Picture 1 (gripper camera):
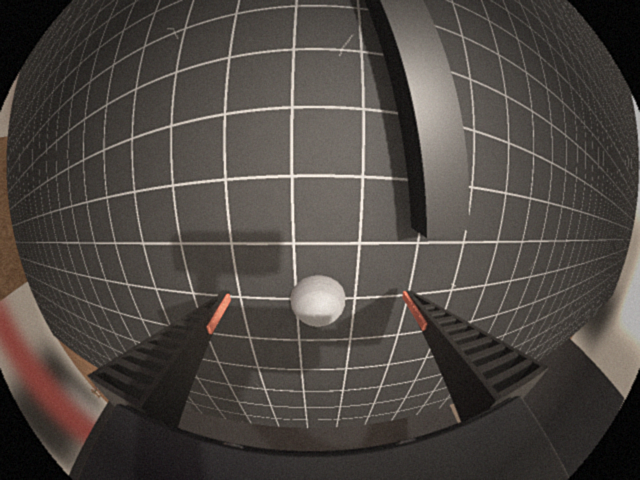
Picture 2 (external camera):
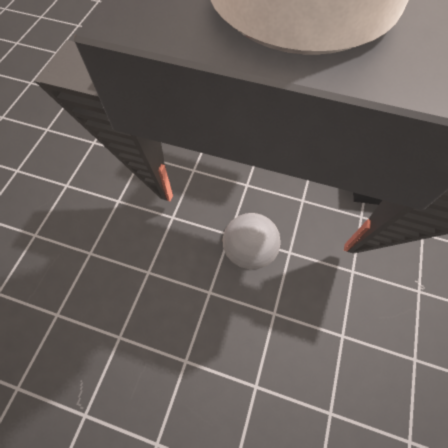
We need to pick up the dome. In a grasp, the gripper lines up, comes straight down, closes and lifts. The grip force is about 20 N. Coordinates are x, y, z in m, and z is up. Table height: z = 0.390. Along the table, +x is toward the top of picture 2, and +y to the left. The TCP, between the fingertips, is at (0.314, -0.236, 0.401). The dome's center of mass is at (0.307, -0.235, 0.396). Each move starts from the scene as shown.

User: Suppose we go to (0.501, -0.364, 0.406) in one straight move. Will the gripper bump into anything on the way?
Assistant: Yes.

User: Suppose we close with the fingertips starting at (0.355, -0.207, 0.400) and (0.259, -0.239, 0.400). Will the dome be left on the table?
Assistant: Yes.

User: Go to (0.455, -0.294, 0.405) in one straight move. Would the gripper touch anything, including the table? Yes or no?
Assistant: Yes

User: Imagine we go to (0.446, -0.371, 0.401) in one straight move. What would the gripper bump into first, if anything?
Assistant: The bar
